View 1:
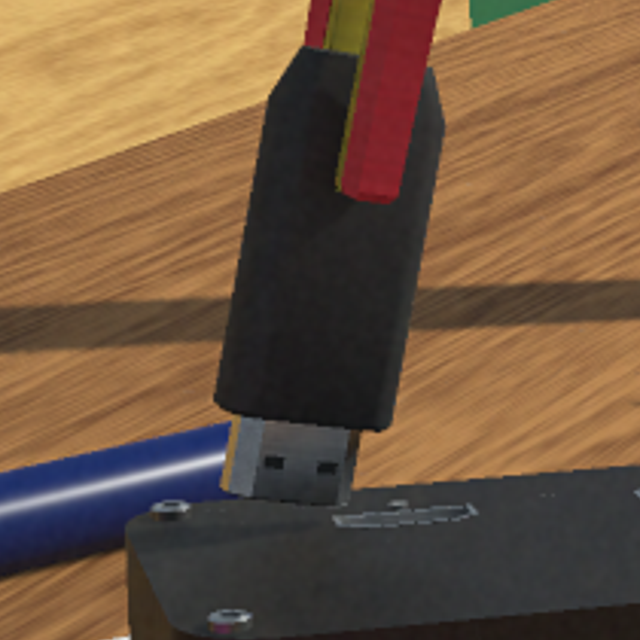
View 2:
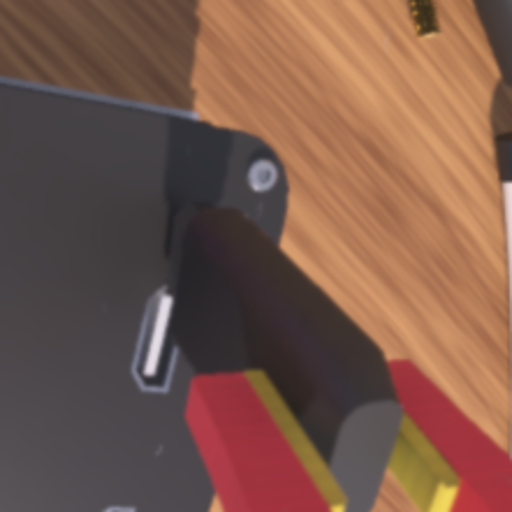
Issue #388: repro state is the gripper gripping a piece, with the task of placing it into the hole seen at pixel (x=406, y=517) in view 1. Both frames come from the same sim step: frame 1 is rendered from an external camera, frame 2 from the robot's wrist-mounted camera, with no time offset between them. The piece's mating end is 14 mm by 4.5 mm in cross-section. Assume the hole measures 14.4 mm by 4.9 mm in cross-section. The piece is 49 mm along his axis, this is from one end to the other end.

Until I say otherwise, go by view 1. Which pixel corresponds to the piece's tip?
(286, 499)

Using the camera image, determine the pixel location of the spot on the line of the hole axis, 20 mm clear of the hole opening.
(401, 339)

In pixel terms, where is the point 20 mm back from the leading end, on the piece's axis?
(319, 319)

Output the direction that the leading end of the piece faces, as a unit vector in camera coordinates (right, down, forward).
[-0.18, 0.98, 0.01]

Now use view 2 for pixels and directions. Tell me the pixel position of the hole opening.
(160, 337)

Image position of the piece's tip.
(185, 249)

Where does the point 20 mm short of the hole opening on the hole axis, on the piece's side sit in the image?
(212, 384)

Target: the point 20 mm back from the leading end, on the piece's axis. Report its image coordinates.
(241, 320)

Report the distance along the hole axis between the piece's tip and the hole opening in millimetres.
3.4 mm

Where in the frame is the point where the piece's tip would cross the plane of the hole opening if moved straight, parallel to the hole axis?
(176, 244)

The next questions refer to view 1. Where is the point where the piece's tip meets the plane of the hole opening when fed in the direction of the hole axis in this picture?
(287, 529)

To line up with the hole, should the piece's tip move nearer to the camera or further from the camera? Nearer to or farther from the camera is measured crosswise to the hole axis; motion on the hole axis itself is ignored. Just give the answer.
further

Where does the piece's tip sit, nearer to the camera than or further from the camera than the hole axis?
nearer

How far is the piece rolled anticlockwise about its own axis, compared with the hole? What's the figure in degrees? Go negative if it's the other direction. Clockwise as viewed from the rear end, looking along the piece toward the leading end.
10

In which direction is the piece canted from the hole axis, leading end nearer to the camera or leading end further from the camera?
nearer

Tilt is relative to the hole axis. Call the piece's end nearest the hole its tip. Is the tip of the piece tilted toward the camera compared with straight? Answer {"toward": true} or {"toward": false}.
{"toward": true}

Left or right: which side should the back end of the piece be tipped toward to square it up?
Left

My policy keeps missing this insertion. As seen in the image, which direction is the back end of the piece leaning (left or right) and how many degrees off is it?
Right, 12 degrees

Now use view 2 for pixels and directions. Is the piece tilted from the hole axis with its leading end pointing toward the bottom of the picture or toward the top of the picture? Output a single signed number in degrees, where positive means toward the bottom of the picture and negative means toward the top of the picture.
-13

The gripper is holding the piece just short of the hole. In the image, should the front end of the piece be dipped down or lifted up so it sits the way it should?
down
